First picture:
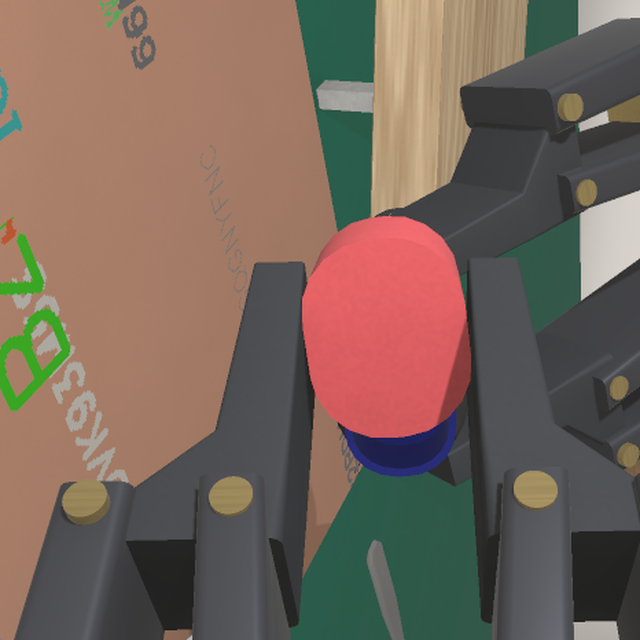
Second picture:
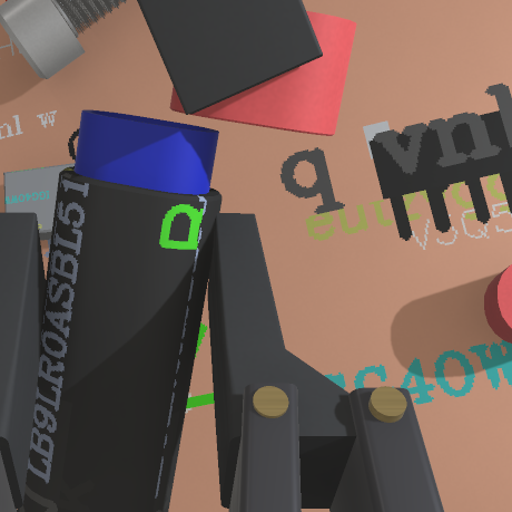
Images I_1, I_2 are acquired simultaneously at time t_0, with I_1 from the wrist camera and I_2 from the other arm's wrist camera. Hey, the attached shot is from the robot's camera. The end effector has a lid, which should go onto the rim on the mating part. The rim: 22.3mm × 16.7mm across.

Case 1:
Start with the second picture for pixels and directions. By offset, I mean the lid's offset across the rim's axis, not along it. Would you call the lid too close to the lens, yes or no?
Yes
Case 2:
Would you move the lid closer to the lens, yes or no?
No
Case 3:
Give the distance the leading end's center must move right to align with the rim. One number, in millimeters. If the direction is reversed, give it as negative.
-15.9
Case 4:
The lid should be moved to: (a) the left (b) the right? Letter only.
a
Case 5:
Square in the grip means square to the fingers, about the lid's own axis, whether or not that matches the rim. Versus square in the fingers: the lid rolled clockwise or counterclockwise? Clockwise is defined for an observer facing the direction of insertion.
counterclockwise
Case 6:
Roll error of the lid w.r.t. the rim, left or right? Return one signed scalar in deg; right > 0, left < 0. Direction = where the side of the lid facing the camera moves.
6
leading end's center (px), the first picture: (389, 307)
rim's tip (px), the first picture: (399, 407)
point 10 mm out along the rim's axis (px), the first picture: (399, 431)
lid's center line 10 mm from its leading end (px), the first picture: (388, 326)
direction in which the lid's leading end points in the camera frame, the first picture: [-0.01, -0.26, 0.97]
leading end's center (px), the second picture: (251, 122)
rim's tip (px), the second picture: (150, 120)
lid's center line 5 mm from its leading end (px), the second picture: (256, 90)
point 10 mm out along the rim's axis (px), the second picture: (160, 57)
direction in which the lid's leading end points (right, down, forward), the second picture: [-0.15, 0.96, 0.23]
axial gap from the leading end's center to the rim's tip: 2.3 mm
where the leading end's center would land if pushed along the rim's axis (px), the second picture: (248, 136)
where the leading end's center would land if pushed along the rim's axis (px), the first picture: (389, 303)
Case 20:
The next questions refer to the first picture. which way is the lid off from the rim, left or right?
left
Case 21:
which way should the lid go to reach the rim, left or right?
right
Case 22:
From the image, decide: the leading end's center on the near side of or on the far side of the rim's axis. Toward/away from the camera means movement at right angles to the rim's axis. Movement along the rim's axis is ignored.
near side
